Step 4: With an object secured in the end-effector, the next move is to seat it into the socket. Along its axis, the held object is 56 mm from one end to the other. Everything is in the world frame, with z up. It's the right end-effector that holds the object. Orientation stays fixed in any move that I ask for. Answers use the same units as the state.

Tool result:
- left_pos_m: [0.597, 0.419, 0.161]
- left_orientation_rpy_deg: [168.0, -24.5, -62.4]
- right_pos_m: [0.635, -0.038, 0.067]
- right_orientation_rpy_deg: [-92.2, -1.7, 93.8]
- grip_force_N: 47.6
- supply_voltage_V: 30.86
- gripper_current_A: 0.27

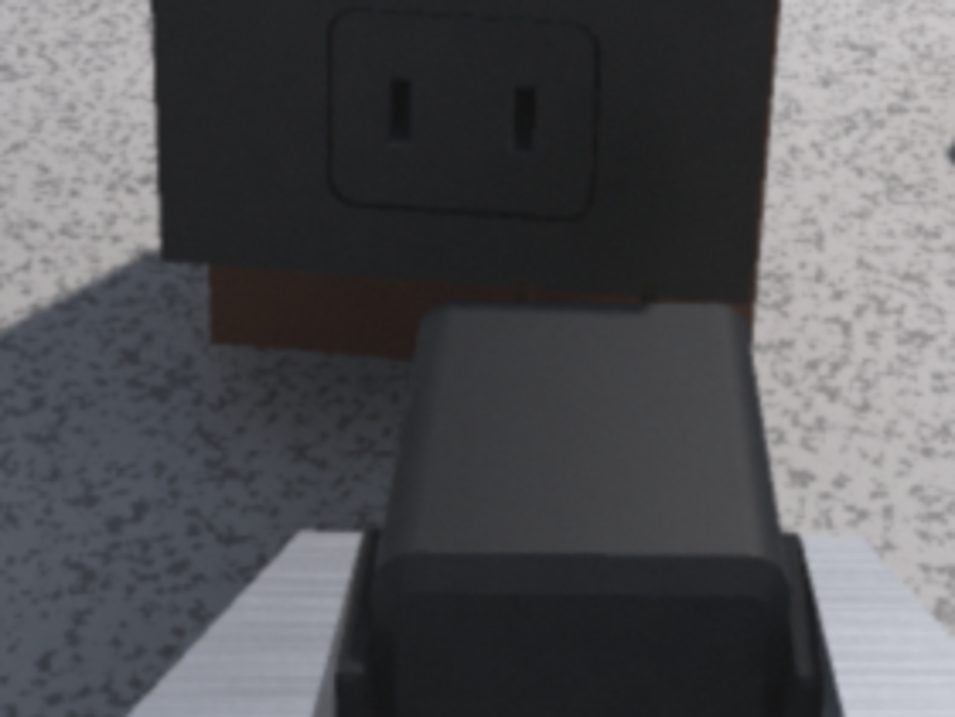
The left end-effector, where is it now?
[0.597, 0.419, 0.161]
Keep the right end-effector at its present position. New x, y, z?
[0.635, -0.038, 0.067]
